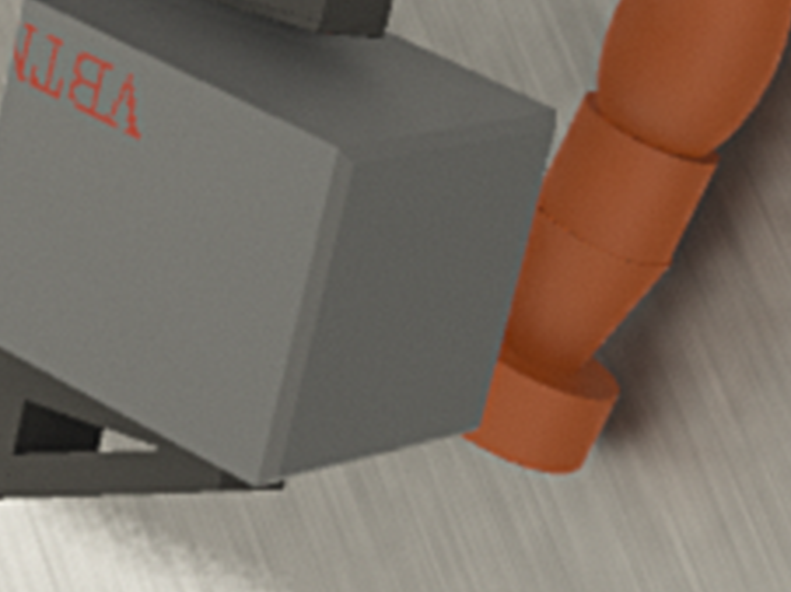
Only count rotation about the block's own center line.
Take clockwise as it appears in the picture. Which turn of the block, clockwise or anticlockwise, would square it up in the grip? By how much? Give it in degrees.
8.5° clockwise
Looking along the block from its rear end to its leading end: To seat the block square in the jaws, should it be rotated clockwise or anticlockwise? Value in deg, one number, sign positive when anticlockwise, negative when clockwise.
+8.5
